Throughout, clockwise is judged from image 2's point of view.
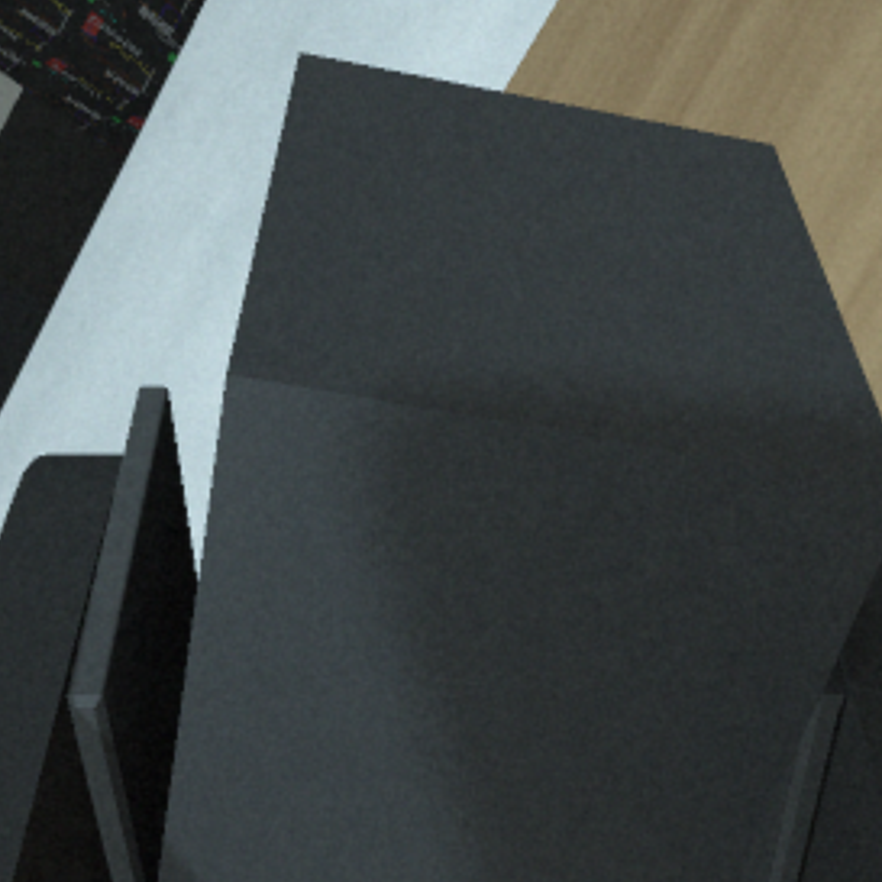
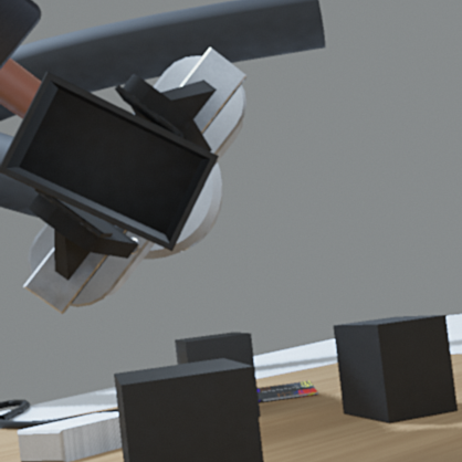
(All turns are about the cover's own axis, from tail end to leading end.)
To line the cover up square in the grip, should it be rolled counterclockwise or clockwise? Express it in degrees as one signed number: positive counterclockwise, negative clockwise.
-11
